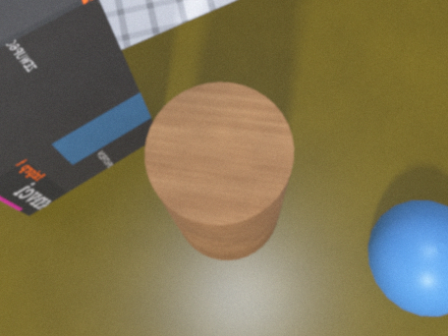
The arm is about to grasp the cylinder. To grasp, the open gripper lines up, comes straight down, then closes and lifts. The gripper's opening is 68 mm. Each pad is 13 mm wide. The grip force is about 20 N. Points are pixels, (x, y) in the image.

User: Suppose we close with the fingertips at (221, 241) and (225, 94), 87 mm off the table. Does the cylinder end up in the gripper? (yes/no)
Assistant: yes
